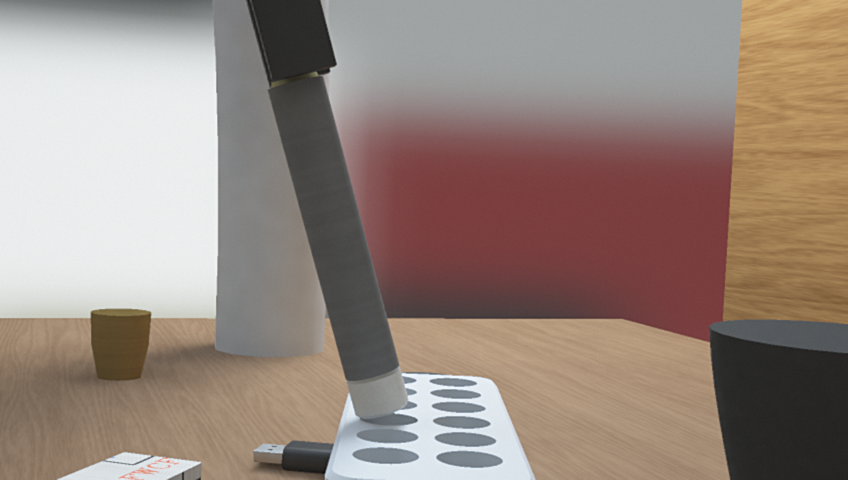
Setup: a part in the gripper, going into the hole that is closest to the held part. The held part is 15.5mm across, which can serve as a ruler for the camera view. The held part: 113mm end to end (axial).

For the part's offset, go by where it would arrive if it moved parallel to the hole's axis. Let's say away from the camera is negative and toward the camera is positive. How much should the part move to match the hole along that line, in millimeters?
-2.9 mm

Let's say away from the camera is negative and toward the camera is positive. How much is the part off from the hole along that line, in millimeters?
+2.9 mm

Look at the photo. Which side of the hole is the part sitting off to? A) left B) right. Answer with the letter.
A

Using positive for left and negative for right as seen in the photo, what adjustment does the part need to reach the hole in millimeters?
-1.9 mm

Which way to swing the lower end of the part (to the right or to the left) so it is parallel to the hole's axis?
left

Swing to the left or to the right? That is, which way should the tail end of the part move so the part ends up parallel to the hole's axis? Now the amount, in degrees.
right, 17°

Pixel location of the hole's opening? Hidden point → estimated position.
[389, 419]

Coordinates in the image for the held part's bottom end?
[382, 410]

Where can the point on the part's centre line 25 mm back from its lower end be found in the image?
[359, 324]

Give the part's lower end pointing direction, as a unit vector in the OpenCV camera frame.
[0.25, 0.96, 0.10]

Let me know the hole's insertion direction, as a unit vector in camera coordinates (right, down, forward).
[-0.05, 1.00, 0.05]

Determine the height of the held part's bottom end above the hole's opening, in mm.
3.0 mm

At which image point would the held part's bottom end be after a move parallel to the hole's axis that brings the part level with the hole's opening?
[382, 421]

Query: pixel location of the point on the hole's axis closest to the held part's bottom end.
[389, 408]
